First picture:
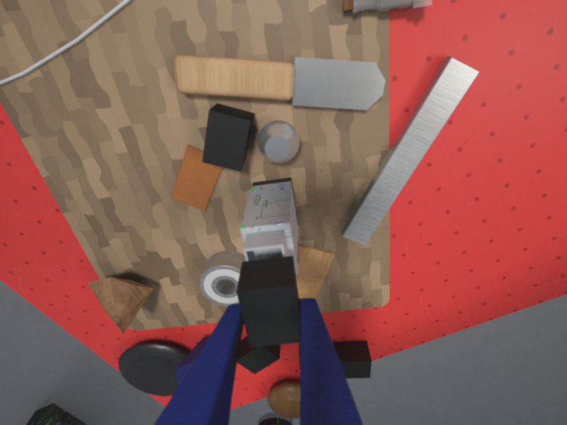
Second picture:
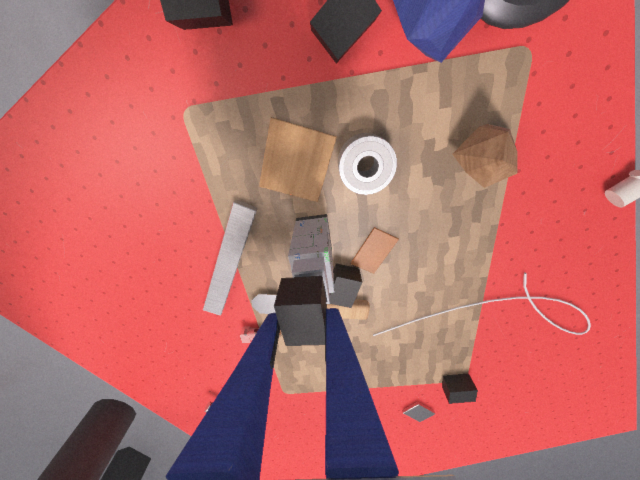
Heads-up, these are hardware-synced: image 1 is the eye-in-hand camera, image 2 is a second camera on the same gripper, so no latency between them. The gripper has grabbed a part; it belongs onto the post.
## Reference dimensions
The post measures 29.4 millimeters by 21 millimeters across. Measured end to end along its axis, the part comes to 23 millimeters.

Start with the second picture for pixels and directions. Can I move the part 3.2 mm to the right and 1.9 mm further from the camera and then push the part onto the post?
No. Swing the part's back end 2 deg to the right and 3 deg nearer to the camera, pivoting on its leading end. Then make that move, and guide it straight on.
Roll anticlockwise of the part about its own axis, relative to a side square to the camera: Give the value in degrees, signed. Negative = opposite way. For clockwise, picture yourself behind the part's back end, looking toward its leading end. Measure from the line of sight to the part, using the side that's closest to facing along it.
14
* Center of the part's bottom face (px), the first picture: (272, 285)
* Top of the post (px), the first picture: (268, 269)
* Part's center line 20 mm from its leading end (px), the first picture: (271, 313)
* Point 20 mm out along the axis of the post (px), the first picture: (264, 295)
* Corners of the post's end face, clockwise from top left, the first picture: (243, 248), (283, 244), (291, 288), (254, 291)
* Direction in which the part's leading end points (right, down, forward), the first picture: [-0.02, -0.43, 0.90]
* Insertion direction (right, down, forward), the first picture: [0.02, -0.49, 0.87]
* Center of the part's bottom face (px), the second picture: (305, 296)
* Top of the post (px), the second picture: (311, 288)
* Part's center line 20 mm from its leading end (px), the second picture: (302, 322)
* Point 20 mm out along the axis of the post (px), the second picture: (310, 310)
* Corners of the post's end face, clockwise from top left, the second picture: (291, 272), (323, 269), (329, 303), (299, 306)
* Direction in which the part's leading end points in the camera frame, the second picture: [0.06, -0.53, 0.84]
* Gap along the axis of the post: 10.6 mm
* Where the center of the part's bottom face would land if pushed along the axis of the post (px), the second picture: (306, 286)
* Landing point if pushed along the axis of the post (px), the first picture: (273, 272)
